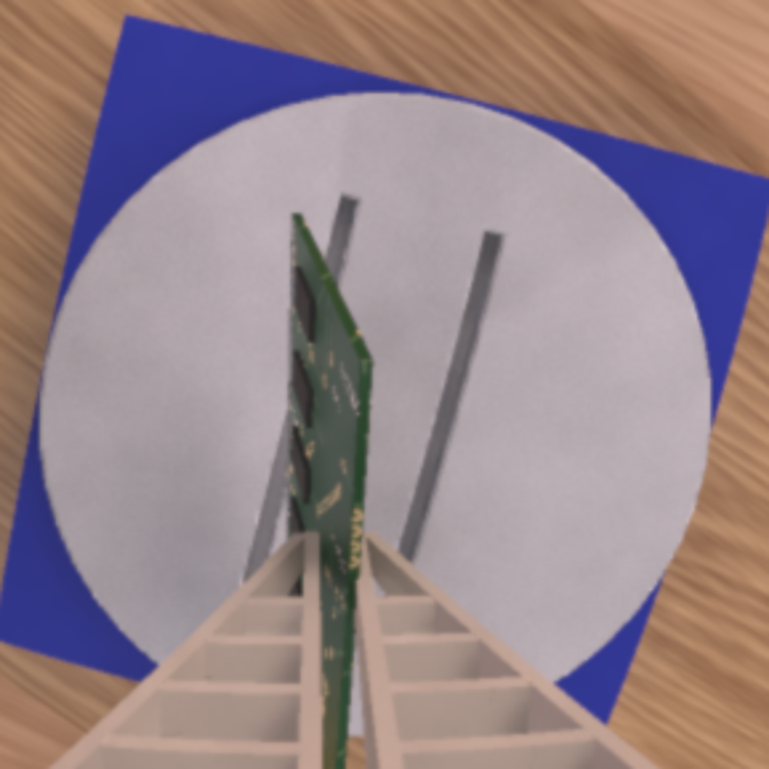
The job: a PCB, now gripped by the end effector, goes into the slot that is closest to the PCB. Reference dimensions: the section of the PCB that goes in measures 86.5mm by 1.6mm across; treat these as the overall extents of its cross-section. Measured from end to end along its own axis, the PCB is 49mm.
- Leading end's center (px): (291, 445)
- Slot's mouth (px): (293, 421)
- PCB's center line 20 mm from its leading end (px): (311, 513)
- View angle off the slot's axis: 15 degrees
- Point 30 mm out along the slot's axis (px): (289, 469)
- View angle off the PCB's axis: 35 degrees
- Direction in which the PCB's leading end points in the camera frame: [-0.18, -0.29, 0.94]
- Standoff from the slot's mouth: 18 mm
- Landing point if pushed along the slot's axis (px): (293, 418)

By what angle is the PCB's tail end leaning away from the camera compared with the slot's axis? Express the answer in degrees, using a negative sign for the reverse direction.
16

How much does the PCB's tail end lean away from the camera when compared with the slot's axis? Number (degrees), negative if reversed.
16

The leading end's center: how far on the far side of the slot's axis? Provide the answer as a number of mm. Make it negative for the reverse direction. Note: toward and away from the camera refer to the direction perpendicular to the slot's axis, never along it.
-1

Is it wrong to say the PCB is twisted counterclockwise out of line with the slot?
No
